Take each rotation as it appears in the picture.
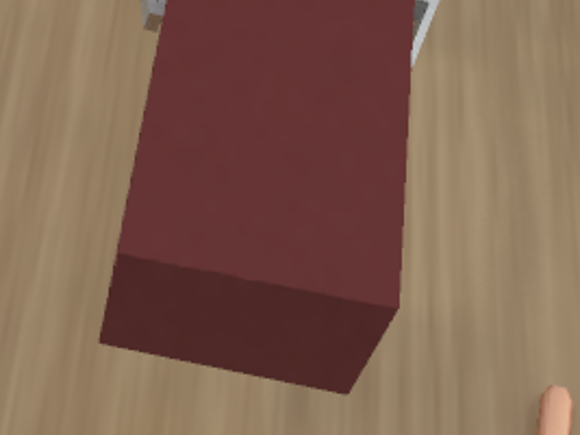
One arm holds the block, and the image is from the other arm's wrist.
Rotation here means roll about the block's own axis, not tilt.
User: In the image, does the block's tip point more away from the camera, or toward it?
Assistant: Toward
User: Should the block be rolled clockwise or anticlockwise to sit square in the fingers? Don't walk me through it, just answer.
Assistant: Clockwise
